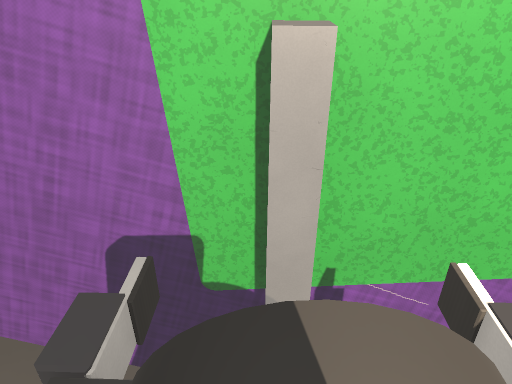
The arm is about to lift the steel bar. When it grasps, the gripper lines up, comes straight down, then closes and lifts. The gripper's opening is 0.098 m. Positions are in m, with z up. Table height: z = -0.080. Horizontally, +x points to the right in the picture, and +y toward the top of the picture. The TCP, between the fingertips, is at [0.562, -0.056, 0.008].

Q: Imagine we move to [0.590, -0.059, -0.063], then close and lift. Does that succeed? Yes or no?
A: Yes

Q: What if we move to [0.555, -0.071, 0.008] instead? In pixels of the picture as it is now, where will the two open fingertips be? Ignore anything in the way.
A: [142, 307] and [412, 314]

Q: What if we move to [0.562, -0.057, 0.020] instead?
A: [147, 303] and [457, 311]

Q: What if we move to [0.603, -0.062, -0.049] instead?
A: [272, 207] and [479, 210]

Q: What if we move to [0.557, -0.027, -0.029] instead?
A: [159, 156] and [409, 158]
